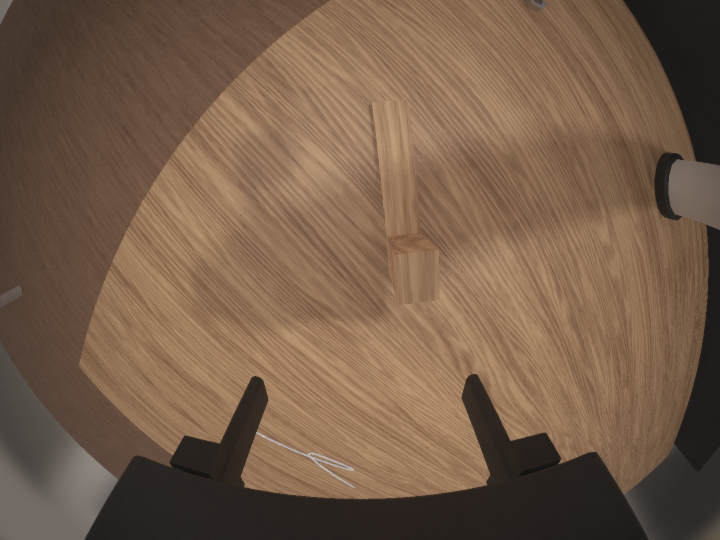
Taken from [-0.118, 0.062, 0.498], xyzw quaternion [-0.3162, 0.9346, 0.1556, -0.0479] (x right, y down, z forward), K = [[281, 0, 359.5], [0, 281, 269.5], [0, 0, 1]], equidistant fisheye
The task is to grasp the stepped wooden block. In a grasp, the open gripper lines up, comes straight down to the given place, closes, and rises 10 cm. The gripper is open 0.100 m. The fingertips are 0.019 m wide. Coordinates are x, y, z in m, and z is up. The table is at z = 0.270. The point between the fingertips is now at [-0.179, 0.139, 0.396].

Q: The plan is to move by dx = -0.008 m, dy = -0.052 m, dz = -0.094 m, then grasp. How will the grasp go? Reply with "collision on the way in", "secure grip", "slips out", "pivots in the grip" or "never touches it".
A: secure grip
